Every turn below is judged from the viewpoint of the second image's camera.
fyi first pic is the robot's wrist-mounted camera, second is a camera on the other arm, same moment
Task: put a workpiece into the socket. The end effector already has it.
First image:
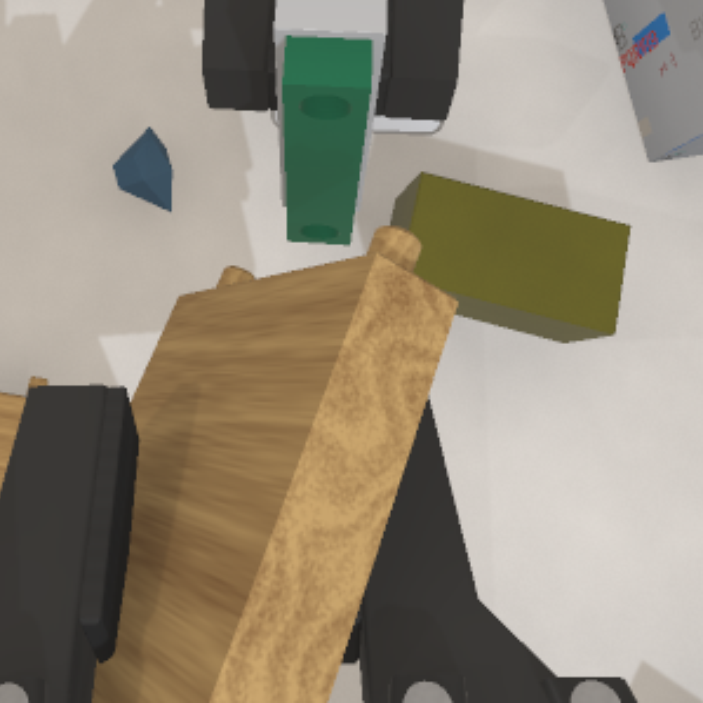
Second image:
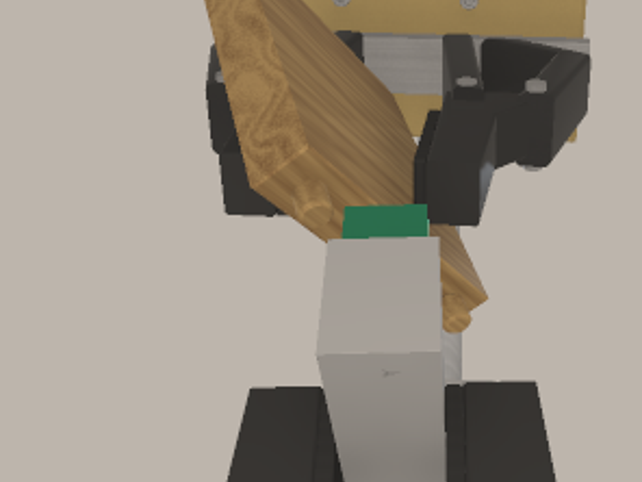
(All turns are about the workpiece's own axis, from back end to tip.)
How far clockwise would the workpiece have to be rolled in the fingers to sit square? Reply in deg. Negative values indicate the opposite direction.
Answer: 30.6

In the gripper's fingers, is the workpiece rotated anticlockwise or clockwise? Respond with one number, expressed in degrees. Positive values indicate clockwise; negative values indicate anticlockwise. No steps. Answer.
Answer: -30.6
